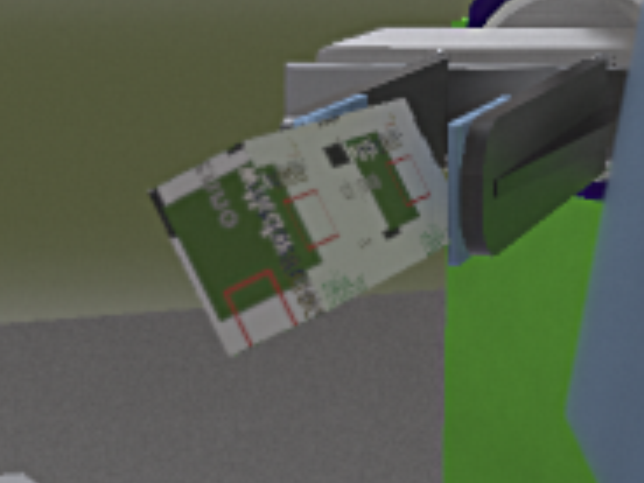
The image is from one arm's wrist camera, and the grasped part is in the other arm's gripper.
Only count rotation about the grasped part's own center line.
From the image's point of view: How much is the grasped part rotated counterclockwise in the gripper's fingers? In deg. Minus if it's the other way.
28.1
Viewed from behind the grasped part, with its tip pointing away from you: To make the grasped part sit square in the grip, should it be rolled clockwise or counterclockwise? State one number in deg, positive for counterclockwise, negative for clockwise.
28.1
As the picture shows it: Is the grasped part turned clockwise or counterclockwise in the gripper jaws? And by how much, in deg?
28.1° counterclockwise
